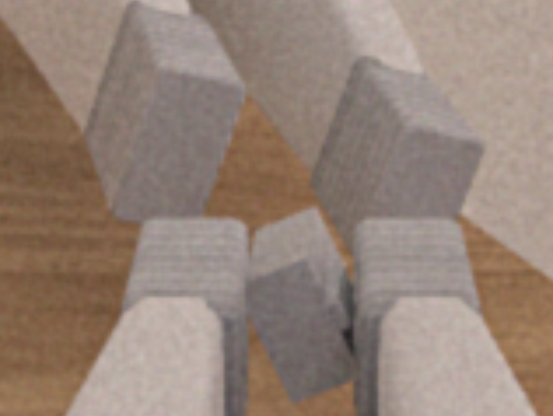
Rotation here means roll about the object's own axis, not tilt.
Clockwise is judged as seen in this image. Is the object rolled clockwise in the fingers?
no
